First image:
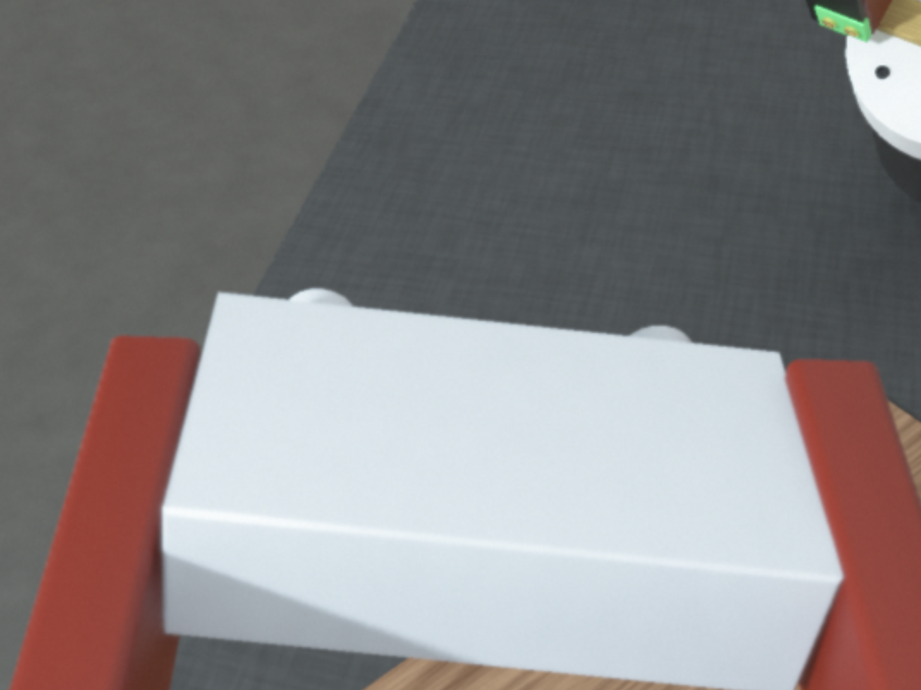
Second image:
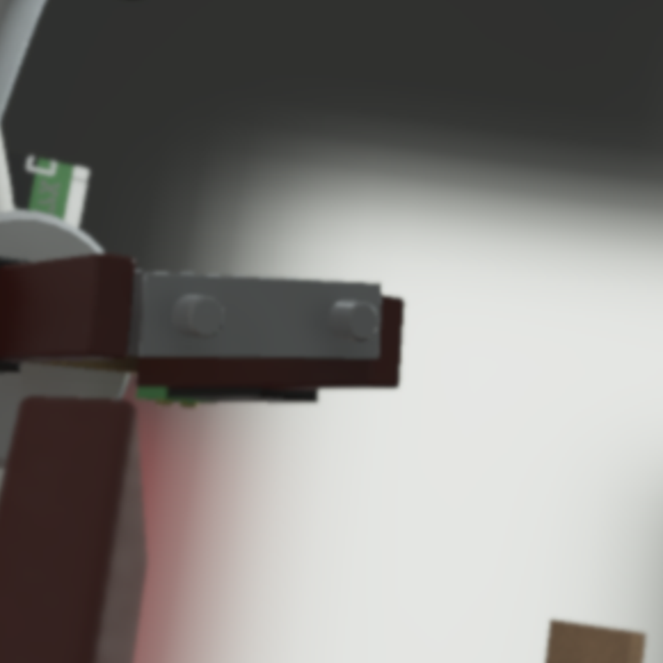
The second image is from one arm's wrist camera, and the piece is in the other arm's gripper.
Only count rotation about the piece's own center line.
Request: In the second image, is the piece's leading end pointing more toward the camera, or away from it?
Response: toward

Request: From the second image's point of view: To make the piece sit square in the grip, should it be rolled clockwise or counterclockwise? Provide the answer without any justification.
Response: clockwise

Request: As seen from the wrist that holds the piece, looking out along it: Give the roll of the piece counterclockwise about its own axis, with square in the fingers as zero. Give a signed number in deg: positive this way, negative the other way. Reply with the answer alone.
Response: -4.9
